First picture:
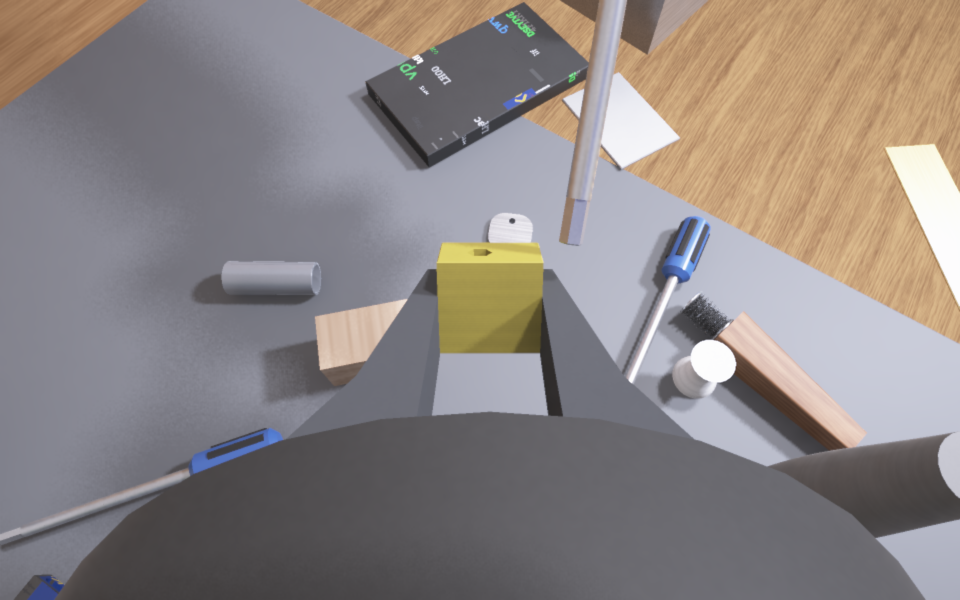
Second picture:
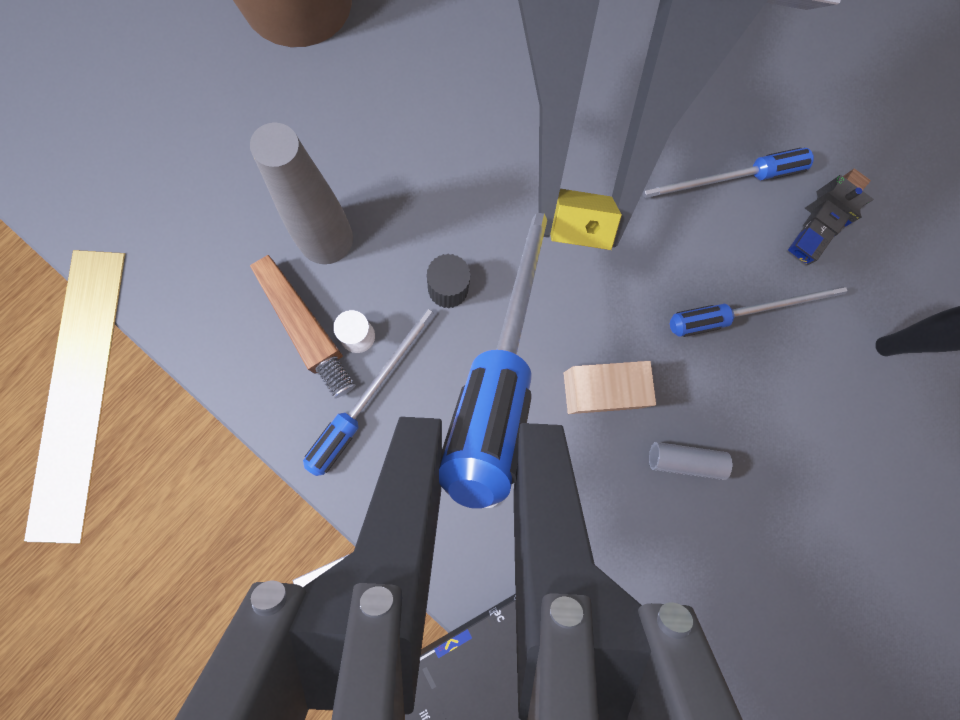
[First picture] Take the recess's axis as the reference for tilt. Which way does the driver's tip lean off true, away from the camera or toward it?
Toward
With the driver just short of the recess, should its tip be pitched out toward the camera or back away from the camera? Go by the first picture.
Back away from the camera
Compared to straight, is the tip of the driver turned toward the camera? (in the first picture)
Yes
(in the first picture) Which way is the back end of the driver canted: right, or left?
It's canted right.
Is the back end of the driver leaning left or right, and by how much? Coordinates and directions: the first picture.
Right, 7°
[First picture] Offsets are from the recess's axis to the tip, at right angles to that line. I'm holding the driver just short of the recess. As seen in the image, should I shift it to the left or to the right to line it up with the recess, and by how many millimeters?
To the left, 20.2 mm
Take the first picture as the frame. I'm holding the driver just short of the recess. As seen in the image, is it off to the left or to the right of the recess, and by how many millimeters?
To the right, 20.2 mm
